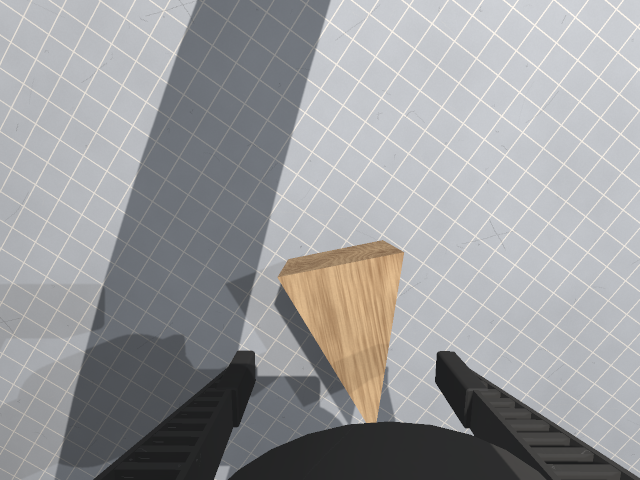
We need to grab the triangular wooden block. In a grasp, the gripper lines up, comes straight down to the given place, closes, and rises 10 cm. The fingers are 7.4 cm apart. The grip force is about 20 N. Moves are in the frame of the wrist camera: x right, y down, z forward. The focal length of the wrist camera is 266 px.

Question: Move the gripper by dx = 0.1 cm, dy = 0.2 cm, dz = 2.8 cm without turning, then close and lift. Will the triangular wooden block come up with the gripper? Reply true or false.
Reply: true

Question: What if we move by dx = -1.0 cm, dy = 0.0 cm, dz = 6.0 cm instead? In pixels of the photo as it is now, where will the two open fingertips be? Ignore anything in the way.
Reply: [262, 321] and [378, 321]

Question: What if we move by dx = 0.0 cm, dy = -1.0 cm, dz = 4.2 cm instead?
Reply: [273, 313] and [403, 314]

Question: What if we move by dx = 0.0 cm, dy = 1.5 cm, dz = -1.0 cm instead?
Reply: [248, 419] and [447, 420]

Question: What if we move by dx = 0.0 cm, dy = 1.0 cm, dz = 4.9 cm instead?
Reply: [275, 343] and [399, 343]
